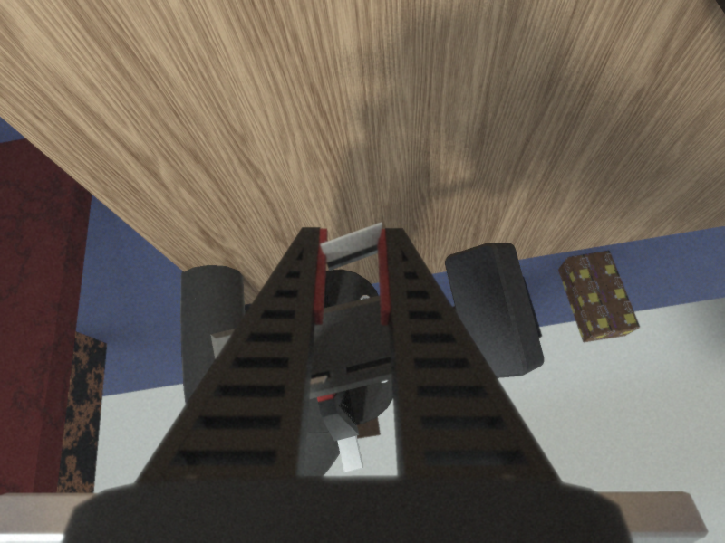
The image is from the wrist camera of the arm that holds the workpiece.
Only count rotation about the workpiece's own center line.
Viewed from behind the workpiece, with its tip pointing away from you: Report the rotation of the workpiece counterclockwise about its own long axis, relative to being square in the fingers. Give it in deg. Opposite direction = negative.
21
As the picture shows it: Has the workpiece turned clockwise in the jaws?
No
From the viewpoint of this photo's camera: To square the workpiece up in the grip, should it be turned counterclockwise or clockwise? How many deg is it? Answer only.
Clockwise, 21°
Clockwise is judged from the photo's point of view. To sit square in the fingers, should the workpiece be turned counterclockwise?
No
